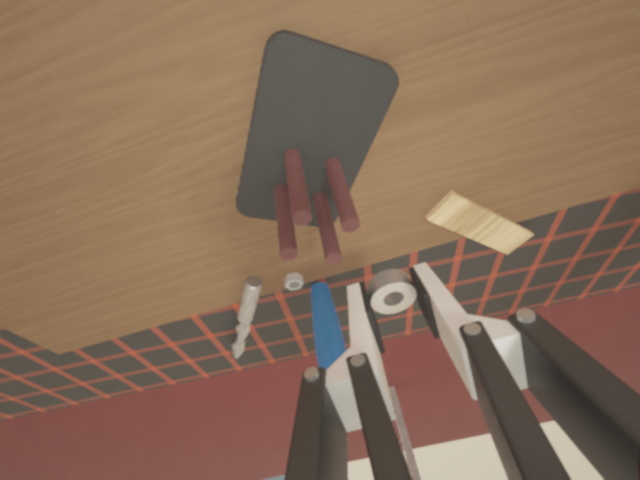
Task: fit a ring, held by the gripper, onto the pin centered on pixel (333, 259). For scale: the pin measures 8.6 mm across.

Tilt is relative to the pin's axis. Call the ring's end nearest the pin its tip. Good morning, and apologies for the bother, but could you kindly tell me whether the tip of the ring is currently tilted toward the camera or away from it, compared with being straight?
Away
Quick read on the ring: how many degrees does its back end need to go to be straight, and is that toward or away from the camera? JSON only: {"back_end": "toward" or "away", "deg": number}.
{"back_end": "away", "deg": 7}
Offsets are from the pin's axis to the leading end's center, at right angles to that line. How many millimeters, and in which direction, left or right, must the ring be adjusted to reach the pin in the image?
21 mm, left
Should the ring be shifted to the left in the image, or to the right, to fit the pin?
It should be shifted to the left.
